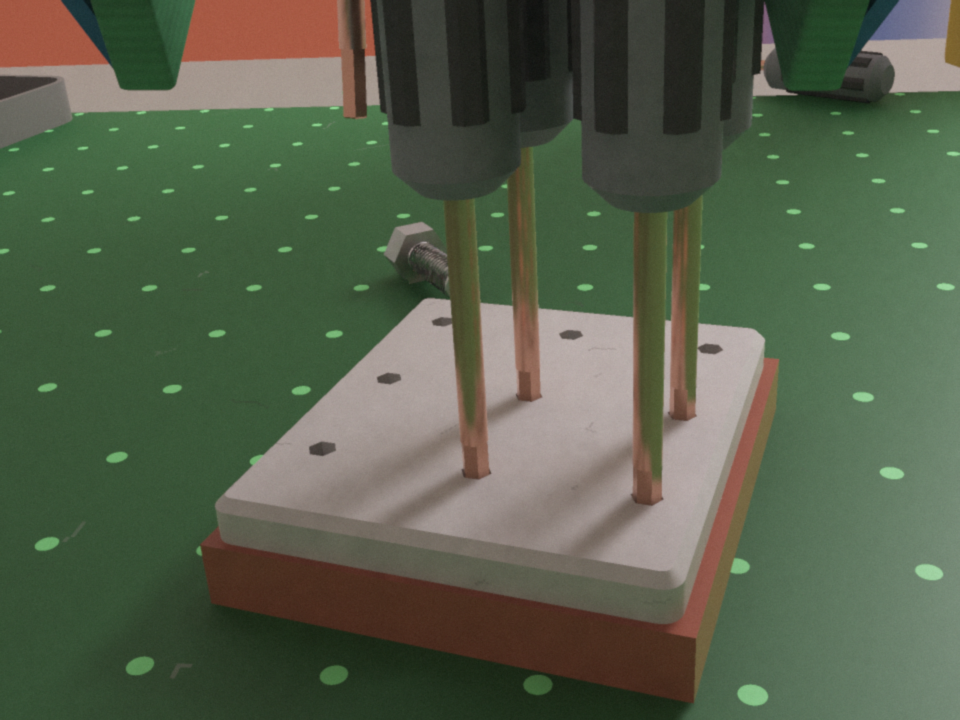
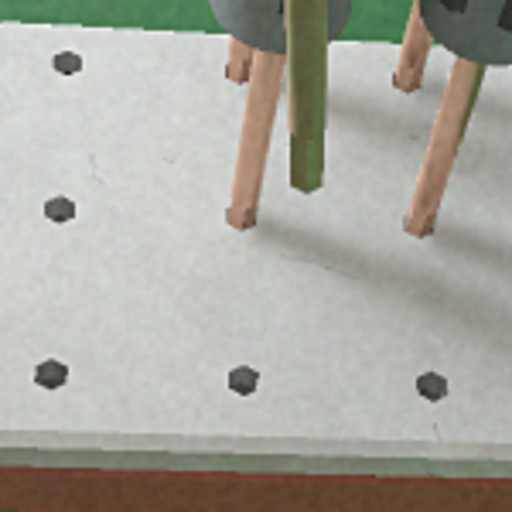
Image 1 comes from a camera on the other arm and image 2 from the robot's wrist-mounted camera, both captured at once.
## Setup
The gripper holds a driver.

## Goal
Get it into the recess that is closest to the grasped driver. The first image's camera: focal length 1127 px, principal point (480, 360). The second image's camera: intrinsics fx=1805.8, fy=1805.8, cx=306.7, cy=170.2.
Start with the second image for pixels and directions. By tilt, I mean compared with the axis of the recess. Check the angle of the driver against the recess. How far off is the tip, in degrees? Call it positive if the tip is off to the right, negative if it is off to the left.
+7°
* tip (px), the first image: (355, 117)
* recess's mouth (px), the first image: (389, 378)
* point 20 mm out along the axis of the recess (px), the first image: (377, 267)
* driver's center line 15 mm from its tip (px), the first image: (351, 12)
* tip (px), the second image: (306, 180)
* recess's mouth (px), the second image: (244, 380)
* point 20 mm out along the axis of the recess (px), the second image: (261, 298)
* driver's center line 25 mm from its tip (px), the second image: (306, 29)
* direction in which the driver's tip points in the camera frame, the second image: [0.00, 0.58, 0.81]
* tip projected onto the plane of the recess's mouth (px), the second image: (261, 382)
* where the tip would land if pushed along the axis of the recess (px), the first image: (382, 384)
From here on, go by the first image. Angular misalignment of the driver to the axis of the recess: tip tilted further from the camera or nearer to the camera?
nearer
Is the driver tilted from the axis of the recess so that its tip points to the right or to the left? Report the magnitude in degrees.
left, 4°
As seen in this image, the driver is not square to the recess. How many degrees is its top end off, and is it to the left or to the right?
4 degrees, to the right
